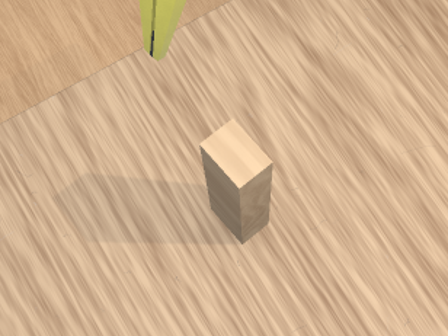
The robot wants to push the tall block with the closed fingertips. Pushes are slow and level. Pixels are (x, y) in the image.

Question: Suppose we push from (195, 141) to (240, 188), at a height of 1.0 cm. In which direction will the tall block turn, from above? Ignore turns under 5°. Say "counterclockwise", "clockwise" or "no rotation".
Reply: clockwise
